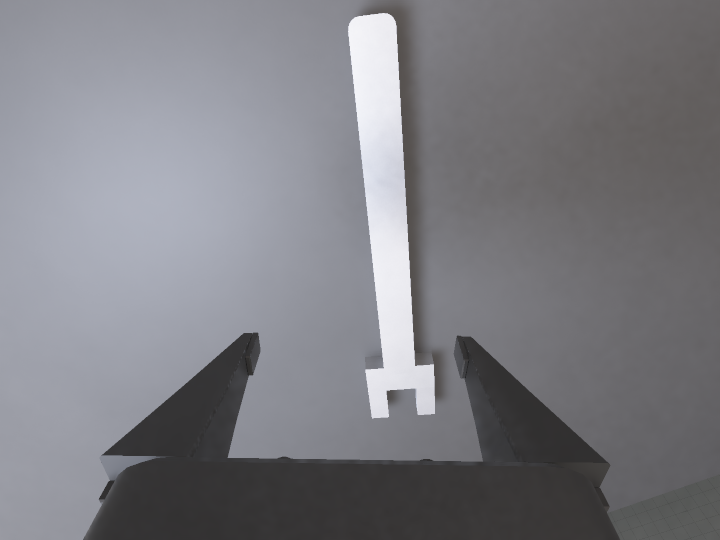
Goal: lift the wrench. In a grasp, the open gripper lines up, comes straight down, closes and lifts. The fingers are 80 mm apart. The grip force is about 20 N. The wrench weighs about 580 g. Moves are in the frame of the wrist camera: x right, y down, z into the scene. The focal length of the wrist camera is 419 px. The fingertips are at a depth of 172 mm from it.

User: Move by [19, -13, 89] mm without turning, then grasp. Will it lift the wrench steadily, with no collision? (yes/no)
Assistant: yes

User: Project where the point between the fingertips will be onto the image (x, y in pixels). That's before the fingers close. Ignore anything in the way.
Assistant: [389, 297]

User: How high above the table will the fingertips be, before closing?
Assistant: 6 mm

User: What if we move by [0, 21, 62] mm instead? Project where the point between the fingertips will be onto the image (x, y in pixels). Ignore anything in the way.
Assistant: [358, 360]

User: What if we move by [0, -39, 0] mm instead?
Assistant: [357, 248]
